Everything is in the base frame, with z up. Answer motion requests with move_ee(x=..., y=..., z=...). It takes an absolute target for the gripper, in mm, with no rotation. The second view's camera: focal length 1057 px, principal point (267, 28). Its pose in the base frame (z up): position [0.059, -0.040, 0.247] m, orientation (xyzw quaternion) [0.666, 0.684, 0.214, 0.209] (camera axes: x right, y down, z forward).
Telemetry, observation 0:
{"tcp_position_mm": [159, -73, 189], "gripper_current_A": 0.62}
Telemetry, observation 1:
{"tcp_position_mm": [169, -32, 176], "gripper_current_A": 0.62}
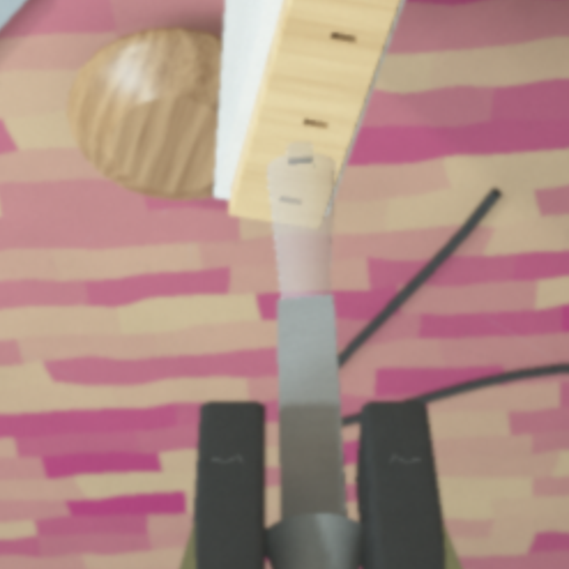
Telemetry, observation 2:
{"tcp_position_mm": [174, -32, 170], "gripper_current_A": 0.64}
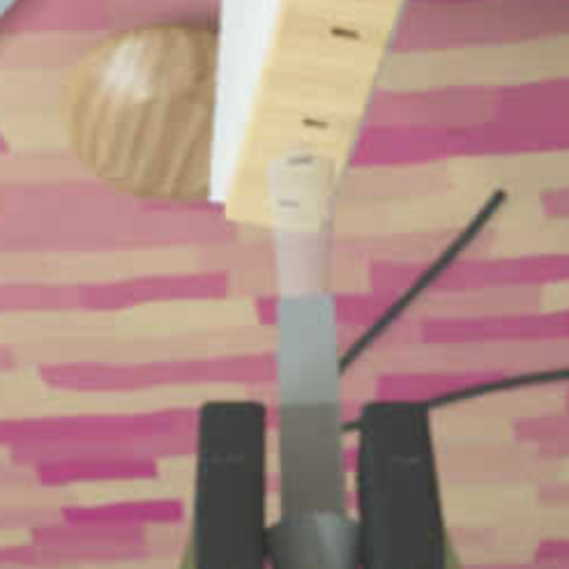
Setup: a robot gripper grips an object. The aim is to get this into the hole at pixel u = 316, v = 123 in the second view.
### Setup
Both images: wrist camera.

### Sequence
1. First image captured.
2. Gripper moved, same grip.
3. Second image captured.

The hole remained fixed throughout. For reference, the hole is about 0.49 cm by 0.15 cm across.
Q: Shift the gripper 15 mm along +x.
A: move_ee(x=189, y=-32, z=170)
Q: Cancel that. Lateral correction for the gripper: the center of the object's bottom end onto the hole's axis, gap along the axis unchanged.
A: move_ee(x=176, y=-29, z=170)
